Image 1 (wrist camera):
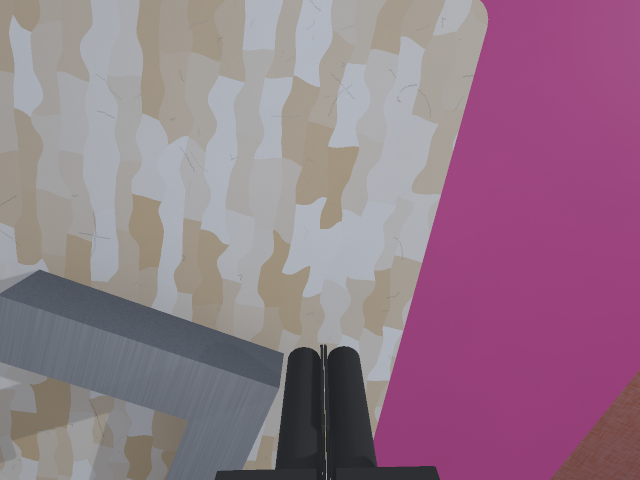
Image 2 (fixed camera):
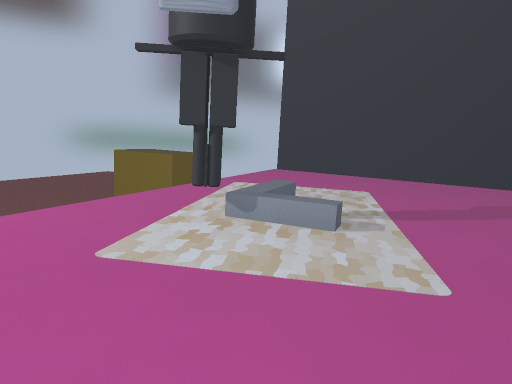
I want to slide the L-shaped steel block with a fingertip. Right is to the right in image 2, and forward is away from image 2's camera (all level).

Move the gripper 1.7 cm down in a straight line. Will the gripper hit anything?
No
